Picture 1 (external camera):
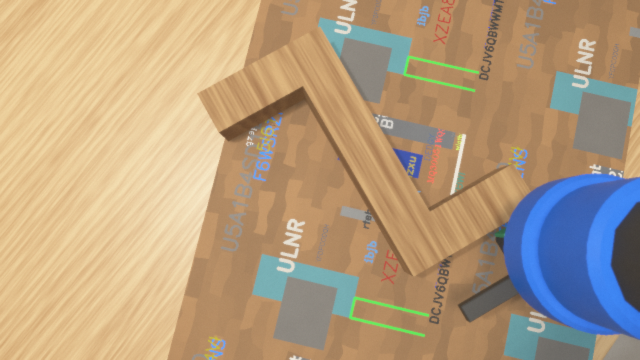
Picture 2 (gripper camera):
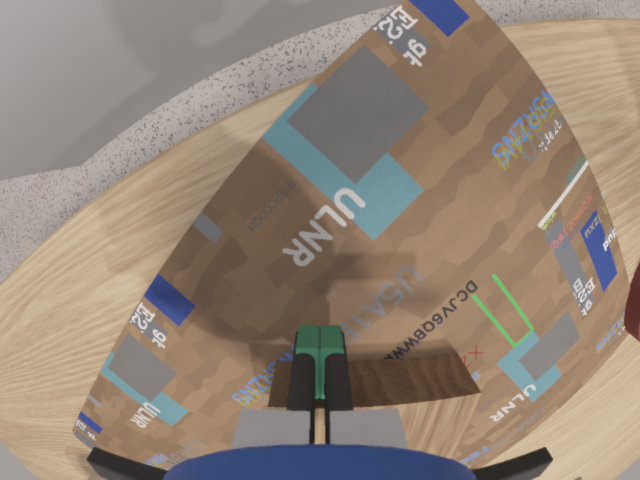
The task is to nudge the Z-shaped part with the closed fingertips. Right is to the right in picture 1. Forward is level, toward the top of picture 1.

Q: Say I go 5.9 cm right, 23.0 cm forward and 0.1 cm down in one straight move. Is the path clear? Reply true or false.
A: false
